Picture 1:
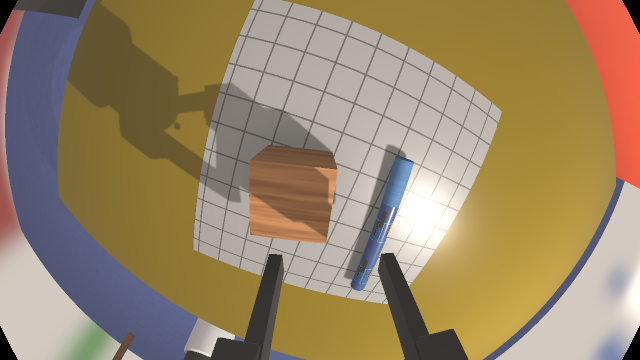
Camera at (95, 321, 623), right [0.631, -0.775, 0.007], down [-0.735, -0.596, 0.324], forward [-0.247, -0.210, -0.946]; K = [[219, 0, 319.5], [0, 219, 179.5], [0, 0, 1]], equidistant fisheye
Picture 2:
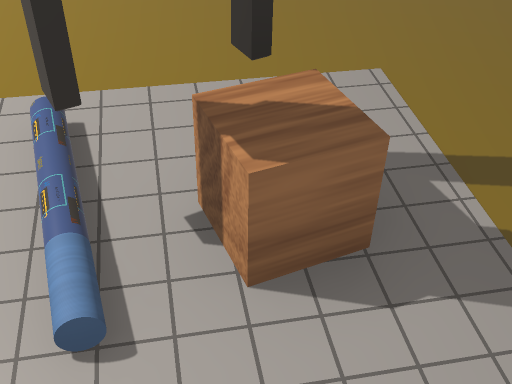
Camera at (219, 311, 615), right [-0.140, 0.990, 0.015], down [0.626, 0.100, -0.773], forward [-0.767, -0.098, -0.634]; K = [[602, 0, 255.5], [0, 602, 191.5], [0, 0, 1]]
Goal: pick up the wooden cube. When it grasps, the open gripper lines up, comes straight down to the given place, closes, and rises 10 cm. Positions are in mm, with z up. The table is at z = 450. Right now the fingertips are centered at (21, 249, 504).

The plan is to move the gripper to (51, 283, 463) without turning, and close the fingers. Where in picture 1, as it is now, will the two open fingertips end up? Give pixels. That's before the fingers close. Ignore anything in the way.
(277, 183) and (363, 183)

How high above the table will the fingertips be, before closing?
13 mm

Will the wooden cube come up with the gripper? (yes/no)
no

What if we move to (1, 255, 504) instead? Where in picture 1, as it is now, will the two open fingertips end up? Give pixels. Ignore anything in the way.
(263, 273) and (355, 275)

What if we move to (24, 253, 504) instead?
(281, 257) and (378, 257)

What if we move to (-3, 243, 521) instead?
(269, 299) and (365, 300)

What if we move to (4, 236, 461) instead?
(291, 250) and (365, 250)

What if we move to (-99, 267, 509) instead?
(204, 317) and (269, 328)

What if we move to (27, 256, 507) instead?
(279, 256) and (379, 255)
